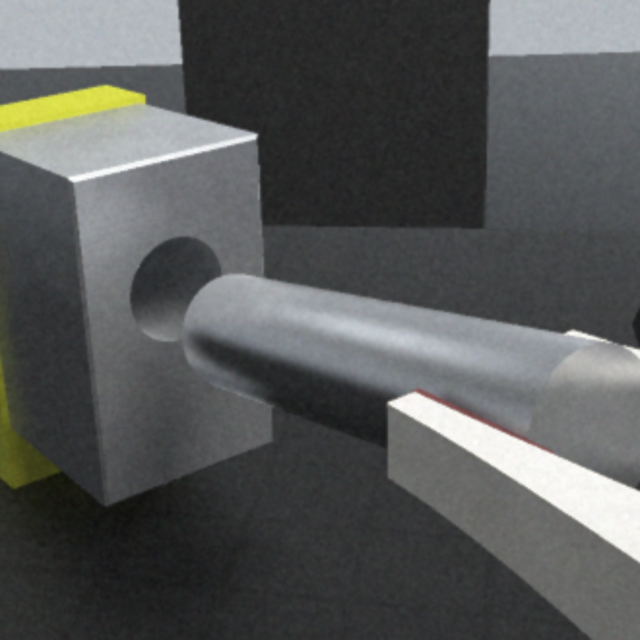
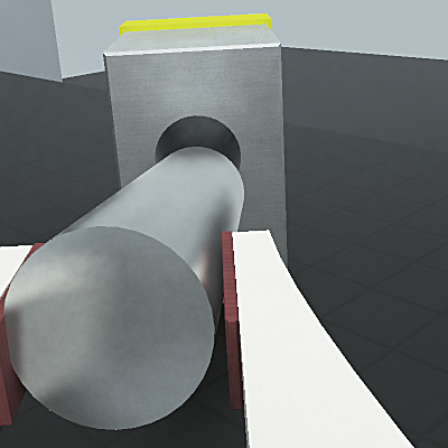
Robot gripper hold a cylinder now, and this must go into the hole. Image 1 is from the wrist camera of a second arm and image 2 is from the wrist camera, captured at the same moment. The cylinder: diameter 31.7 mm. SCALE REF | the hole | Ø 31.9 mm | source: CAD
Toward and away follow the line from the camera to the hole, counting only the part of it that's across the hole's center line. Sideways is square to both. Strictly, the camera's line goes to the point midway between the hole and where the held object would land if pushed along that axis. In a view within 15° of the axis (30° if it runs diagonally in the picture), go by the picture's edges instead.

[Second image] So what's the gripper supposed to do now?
Swing the cylinder's back end 5° to the right and 10° away from the viewer, pivoting on its leading end. Shift the cylinder 4 mm toward the viewer. Then guide it straight in.
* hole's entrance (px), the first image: (177, 289)
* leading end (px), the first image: (233, 331)
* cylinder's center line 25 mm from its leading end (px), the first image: (281, 344)
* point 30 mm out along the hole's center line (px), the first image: (236, 318)
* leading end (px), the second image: (196, 193)
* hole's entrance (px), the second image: (198, 157)
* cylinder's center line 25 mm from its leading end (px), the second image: (188, 207)
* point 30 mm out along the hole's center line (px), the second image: (196, 183)
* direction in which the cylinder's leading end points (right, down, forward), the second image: [0.03, -0.17, 0.98]
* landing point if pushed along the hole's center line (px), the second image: (198, 168)
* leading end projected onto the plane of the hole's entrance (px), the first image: (177, 303)
